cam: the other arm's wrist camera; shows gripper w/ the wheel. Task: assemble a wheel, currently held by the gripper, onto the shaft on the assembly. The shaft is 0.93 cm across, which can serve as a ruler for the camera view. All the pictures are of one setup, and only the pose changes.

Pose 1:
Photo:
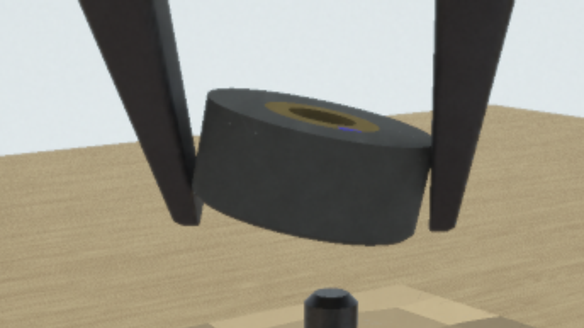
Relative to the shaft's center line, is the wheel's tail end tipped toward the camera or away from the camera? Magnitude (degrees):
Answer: 1° toward

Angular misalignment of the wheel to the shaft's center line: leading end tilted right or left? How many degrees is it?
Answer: 11° left

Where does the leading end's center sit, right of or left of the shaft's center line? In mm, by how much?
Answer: 5 mm left

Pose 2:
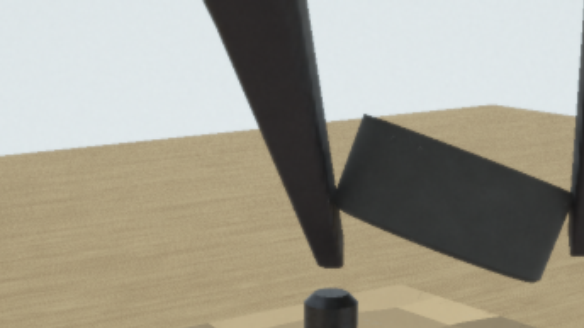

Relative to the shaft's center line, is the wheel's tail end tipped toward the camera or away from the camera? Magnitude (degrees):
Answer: 9° away

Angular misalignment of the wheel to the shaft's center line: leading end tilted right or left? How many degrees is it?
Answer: 20° left

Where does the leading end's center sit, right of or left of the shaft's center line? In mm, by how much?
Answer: 17 mm right

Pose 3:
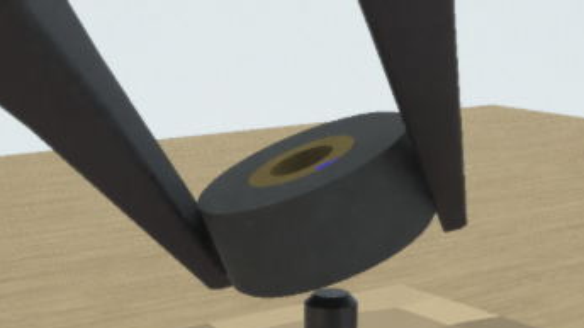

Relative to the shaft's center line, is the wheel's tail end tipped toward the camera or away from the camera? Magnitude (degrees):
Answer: 7° toward

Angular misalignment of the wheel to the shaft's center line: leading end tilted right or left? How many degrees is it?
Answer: 21° right

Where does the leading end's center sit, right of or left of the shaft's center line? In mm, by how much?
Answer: 1 mm right

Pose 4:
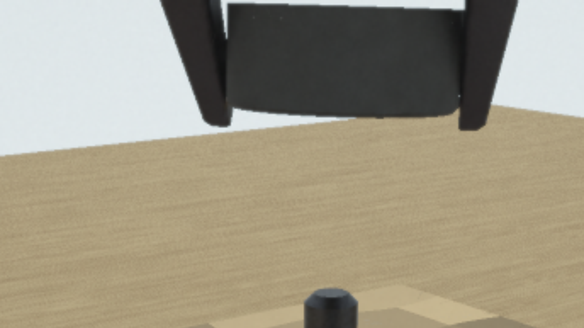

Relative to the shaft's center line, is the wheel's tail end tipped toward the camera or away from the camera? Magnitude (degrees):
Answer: 3° away

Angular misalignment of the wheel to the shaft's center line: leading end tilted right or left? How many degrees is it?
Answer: 2° left

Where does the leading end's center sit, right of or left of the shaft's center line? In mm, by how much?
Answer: 2 mm right

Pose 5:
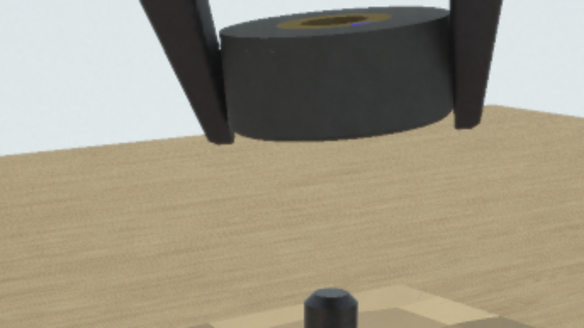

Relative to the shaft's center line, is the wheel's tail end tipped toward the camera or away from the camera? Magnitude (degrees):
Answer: 2° toward

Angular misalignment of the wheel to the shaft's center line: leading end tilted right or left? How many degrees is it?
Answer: 5° right

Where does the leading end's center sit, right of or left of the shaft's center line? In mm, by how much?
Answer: 1 mm right
